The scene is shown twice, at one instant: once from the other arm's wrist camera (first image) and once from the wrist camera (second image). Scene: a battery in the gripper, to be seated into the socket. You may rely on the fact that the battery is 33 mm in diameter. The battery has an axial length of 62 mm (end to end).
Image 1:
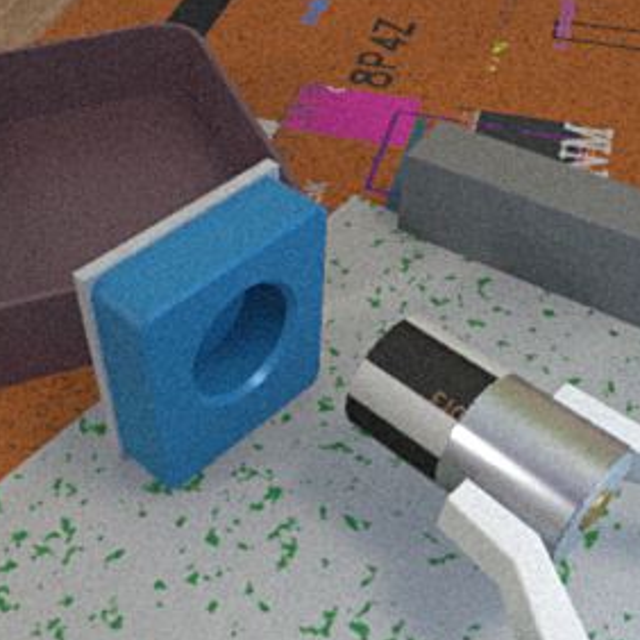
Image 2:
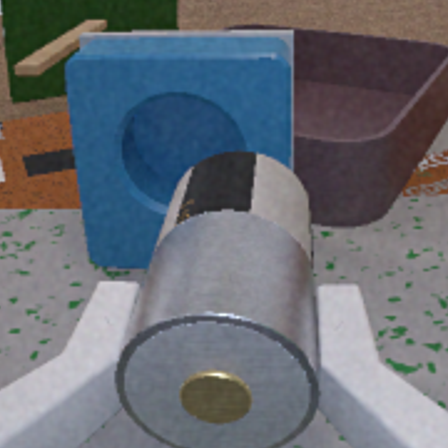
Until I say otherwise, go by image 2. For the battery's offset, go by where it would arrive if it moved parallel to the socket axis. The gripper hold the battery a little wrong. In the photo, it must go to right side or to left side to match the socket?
Left side
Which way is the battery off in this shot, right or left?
It's off to the right.
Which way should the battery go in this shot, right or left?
It should go left.
